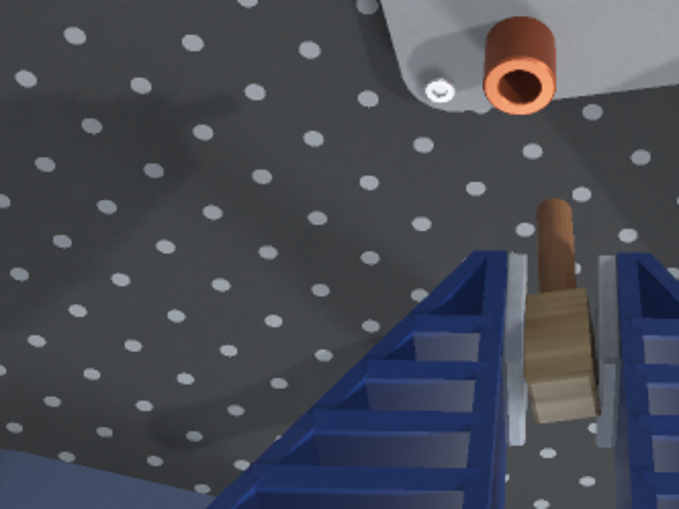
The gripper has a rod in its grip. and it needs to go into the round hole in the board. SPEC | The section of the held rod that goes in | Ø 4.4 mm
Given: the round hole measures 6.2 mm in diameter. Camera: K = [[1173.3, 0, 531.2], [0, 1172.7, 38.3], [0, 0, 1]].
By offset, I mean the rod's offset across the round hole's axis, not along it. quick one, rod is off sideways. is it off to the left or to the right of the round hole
to the right
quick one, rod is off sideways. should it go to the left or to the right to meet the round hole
to the left
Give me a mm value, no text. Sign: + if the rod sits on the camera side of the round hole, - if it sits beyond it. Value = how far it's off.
2
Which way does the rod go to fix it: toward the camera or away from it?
Away from the camera, 2 mm.
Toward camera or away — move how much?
2 mm away from the camera.
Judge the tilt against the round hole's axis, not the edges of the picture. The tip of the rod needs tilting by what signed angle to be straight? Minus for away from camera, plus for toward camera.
+4°
